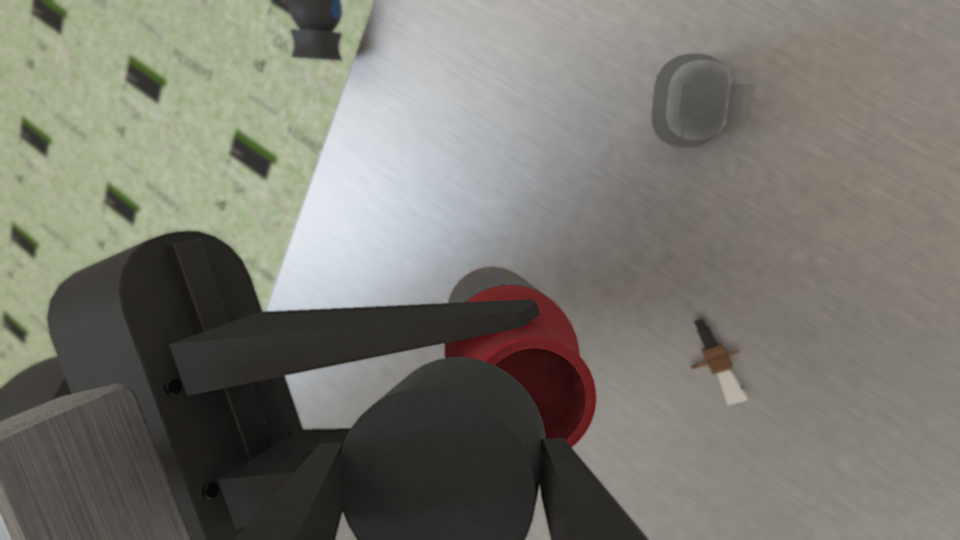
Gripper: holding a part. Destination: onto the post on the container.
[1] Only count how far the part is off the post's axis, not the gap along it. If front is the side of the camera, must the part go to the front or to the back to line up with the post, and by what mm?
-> To the front, 2.0 mm.
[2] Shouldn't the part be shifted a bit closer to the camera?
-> Yes
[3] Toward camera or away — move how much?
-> 2.0 mm toward the camera.
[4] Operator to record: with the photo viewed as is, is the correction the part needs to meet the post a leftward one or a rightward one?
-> Rightward
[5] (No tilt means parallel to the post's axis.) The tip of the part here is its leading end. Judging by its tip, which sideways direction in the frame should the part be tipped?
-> Left
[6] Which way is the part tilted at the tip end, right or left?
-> Right
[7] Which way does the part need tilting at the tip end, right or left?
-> Left
